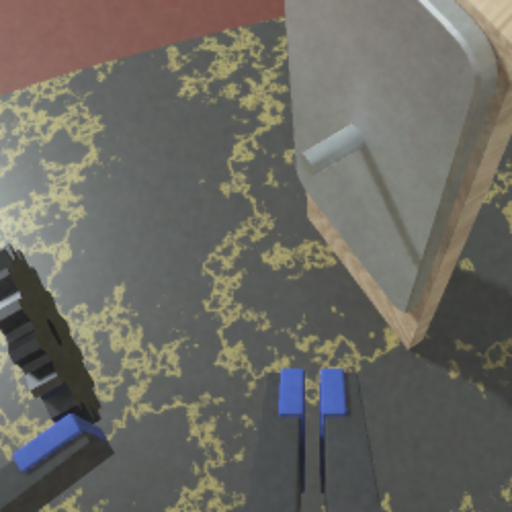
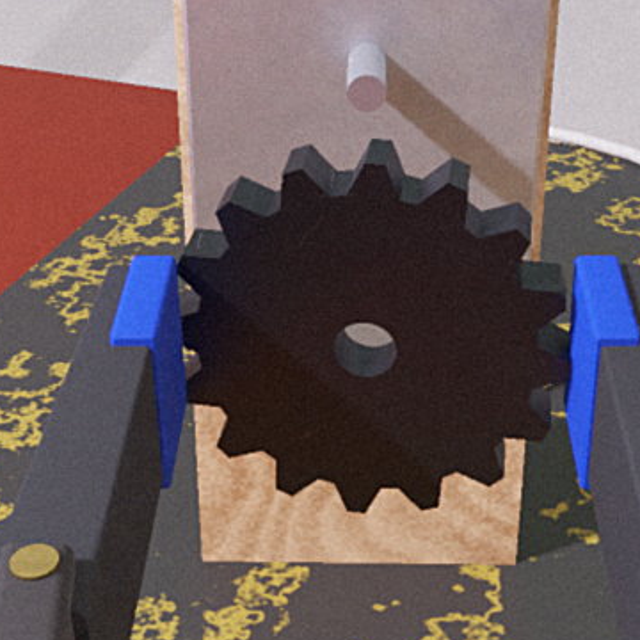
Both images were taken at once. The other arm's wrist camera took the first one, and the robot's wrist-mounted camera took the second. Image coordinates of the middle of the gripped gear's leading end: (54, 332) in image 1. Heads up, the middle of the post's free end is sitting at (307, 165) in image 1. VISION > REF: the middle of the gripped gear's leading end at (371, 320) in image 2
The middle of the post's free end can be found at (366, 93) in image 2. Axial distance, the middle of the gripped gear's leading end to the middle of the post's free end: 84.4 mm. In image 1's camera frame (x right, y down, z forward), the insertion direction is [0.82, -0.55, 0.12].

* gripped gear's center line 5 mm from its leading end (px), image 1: (39, 340)
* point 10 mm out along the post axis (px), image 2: (366, 113)
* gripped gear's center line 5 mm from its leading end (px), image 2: (367, 339)
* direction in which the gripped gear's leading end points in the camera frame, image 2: [0.12, -0.46, 0.88]
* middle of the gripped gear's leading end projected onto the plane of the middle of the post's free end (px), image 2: (371, 92)
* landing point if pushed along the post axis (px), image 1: (309, 167)
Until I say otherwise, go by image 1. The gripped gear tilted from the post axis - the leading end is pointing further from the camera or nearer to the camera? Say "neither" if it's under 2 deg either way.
nearer
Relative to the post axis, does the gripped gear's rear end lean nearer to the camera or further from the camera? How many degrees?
3 deg further
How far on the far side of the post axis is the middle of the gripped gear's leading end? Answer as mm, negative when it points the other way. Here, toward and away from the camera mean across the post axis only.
-0.6
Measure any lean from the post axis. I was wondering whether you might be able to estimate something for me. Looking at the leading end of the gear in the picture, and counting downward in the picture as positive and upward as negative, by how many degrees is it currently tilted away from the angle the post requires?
+6°
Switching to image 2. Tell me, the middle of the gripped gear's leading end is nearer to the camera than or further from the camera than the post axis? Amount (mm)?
0.2 mm nearer
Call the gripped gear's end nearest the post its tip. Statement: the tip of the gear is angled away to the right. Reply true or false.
true
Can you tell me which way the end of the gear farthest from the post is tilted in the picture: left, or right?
Left
